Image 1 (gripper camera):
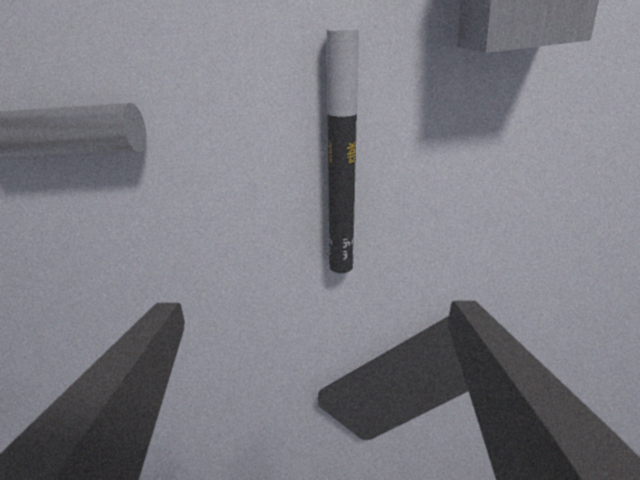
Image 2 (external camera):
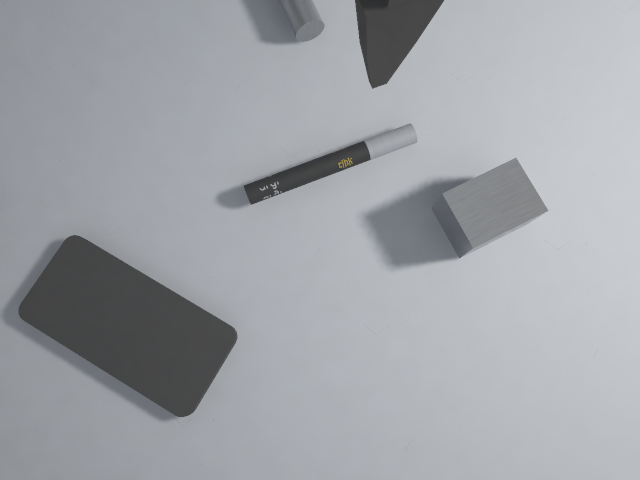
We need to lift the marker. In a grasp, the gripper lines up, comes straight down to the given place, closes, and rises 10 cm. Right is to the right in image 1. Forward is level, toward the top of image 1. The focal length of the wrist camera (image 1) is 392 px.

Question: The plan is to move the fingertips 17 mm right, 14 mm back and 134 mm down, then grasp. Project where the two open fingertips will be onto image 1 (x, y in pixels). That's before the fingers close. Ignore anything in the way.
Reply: [291, 172] and [403, 171]

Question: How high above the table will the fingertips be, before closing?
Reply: 22 mm

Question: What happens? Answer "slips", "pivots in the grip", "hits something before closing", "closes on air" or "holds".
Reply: closes on air

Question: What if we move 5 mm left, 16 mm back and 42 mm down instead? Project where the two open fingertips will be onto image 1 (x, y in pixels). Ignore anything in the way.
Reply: [212, 269] and [390, 268]

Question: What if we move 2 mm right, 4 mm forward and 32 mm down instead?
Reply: [218, 230] and [425, 229]
